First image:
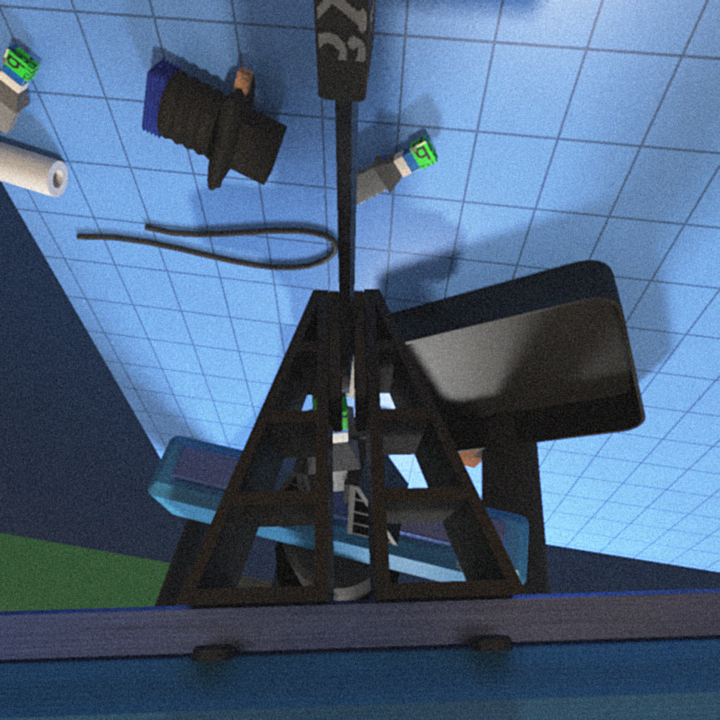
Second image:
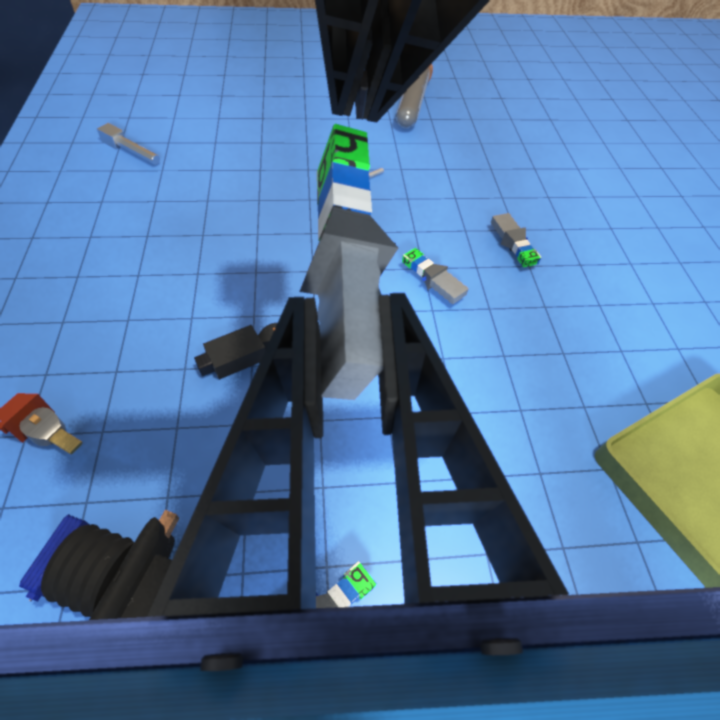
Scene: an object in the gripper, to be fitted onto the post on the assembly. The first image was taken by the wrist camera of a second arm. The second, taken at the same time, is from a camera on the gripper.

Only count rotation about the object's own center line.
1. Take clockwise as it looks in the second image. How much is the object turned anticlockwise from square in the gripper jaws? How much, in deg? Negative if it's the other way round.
-20

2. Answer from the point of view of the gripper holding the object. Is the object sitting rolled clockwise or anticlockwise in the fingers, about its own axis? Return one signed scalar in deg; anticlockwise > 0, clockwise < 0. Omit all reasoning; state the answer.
-20

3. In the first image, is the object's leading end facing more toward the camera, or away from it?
toward

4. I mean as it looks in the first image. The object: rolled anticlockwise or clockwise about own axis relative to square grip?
anticlockwise
